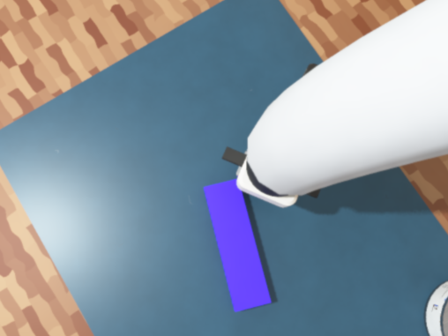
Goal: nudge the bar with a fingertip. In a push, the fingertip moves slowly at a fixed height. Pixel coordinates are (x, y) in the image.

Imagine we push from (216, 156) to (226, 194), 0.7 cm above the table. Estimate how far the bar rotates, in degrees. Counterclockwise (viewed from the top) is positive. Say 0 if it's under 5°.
0
